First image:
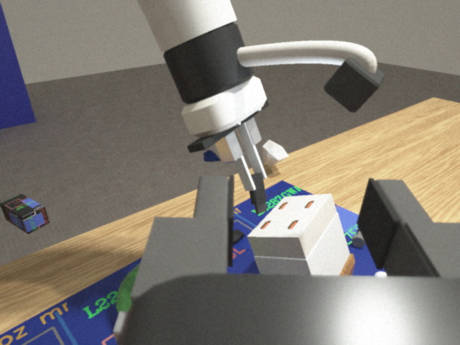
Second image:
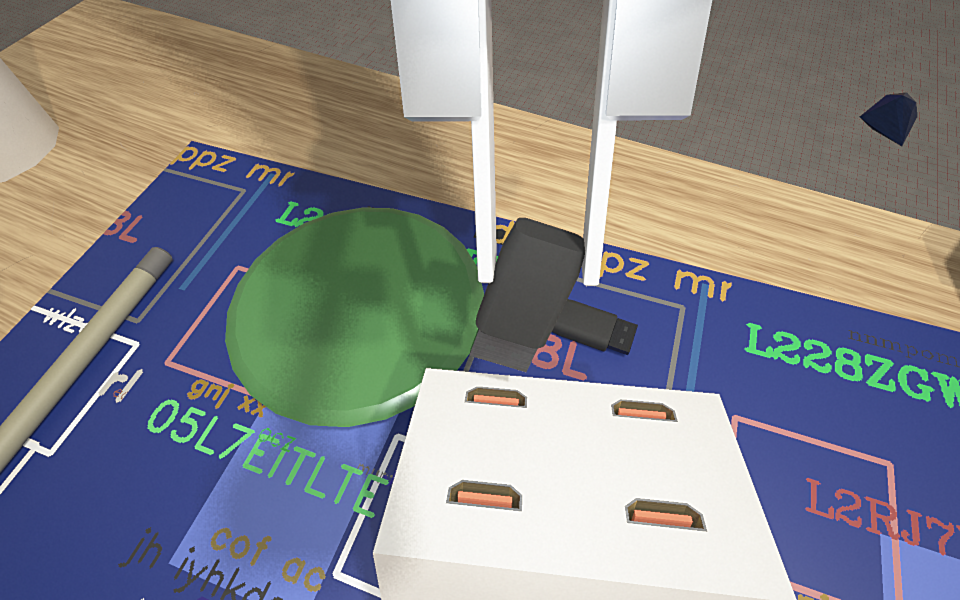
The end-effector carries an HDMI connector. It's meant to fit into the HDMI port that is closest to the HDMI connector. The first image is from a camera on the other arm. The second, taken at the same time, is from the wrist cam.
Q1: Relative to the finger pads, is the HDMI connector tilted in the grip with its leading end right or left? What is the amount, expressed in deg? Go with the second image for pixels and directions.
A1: 18° left
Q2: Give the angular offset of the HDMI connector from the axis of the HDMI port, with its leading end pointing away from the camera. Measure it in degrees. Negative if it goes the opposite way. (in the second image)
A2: 1
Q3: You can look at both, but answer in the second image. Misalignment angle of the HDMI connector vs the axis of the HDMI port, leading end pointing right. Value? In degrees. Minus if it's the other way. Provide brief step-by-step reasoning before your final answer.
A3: Leading end at x=498, y=358
30 mm back along its center line: x=542, y=254
If it were straight, that would be at x=503, y=247
The difference has a component of 39.0 px right
At about 4.92 px/mm, that's 39.0 / 4.92 = 7.9 mm
Its tail end leans asin(7.9 / 30) = 15° that way, so its leading end points left
So: -15
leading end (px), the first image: x=260, y=212
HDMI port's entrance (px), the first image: x=265, y=224
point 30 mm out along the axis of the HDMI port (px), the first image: x=254, y=195
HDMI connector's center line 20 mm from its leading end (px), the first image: x=257, y=190
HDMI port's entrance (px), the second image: x=496, y=396
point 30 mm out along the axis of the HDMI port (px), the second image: x=501, y=298
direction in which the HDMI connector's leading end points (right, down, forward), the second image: [-0.28, 0.77, 0.58]
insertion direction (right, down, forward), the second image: [-0.02, 0.82, 0.57]
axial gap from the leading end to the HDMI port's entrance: 12.8 mm
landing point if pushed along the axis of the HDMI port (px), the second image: x=496, y=396
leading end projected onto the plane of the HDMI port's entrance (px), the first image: x=265, y=224
